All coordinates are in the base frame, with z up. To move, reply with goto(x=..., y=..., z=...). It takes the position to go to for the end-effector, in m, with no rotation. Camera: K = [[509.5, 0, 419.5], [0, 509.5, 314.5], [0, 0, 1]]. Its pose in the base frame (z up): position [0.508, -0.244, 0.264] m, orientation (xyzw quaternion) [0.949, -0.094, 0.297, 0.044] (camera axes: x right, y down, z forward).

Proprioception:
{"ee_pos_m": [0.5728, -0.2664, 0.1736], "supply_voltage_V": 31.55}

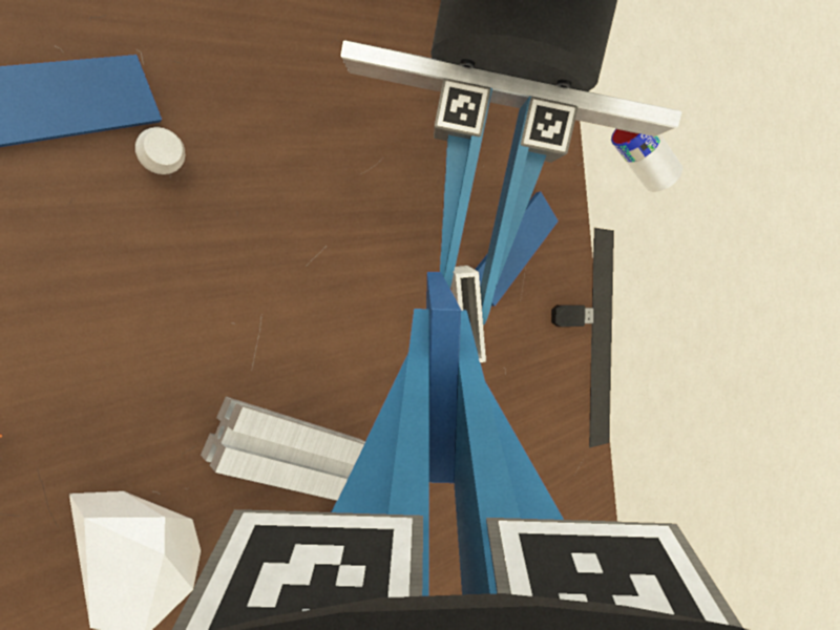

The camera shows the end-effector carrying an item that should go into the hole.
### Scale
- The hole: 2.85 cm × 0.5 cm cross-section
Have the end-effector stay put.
goto(x=0.5728, y=-0.2664, z=0.1736)
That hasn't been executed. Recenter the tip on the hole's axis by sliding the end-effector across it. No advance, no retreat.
goto(x=0.5831, y=-0.2706, z=0.1811)
